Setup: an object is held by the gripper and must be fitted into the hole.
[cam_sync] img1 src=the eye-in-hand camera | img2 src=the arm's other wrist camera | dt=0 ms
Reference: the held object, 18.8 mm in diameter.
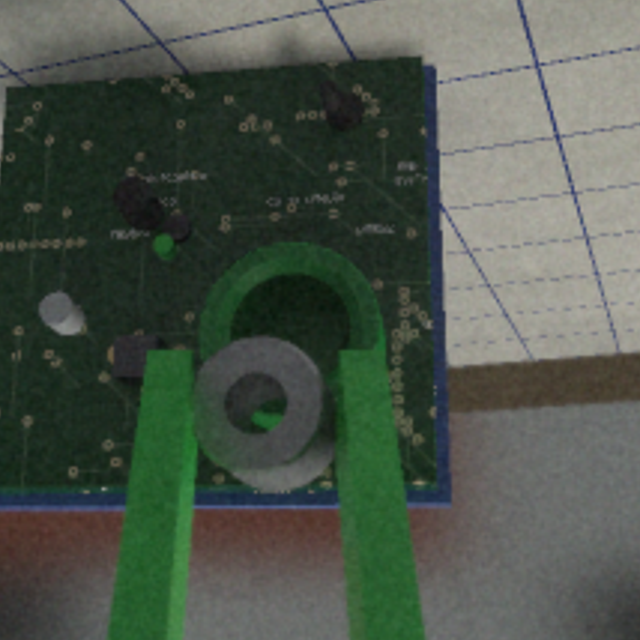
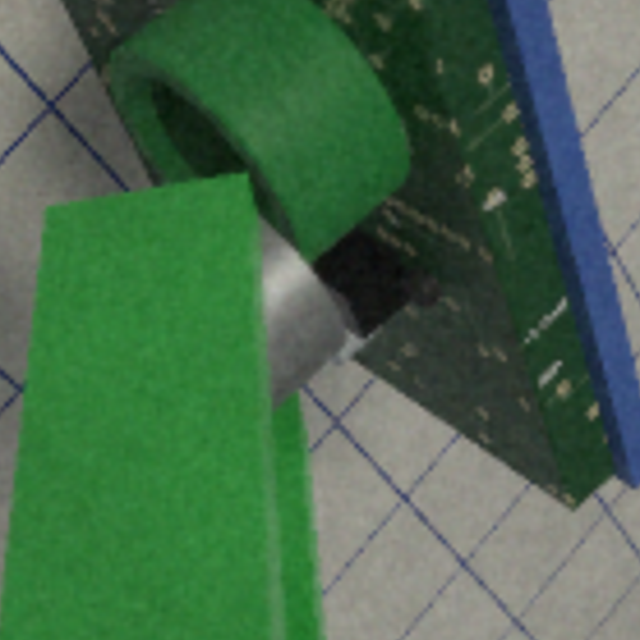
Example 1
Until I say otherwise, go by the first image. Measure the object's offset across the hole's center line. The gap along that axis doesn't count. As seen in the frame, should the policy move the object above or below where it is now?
Above
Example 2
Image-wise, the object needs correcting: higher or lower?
Higher
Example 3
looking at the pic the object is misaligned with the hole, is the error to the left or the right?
to the left
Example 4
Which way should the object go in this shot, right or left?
It should go right.
